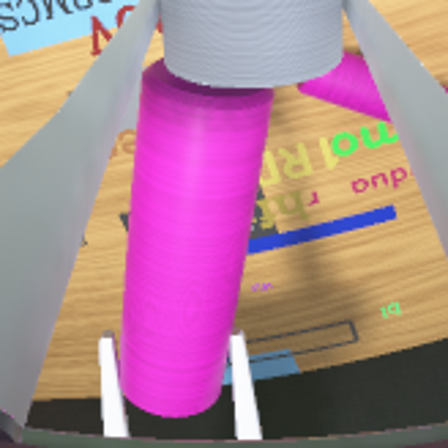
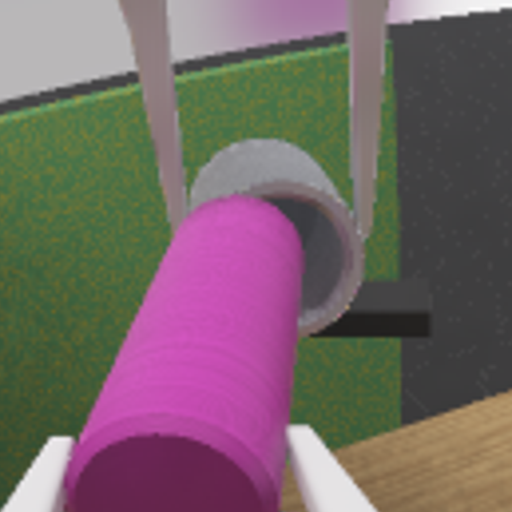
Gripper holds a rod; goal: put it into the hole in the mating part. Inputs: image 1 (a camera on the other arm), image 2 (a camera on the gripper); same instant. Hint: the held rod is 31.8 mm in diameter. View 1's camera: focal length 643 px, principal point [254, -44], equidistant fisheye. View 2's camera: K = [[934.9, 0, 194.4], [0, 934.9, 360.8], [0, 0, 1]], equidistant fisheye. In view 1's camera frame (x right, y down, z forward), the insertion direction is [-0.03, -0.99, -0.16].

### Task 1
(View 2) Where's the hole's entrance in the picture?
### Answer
[280, 263]

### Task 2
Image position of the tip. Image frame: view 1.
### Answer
[209, 74]

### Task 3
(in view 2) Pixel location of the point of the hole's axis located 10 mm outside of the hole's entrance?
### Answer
[285, 277]

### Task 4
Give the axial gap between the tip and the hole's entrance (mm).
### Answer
2.6

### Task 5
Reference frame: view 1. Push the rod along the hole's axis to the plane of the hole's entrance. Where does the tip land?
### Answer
[209, 64]

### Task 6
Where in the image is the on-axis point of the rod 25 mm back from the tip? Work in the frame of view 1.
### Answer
[197, 167]

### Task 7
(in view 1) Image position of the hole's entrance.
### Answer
[253, 57]

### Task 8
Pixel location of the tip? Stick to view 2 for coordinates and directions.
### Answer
[238, 255]

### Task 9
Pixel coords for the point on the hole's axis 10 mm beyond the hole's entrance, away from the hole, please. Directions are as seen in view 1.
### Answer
[254, 96]

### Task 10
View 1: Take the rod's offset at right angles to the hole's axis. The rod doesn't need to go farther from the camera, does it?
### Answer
Yes, it does.

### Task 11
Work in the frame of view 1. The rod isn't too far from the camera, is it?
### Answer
No, it isn't.

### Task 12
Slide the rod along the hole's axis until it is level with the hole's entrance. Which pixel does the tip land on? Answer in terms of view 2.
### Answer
[237, 252]

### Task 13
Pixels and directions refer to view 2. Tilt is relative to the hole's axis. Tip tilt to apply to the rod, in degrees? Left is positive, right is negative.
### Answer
+9.9°

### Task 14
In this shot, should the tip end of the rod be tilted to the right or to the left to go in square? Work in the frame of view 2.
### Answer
It should be tilted to the left.
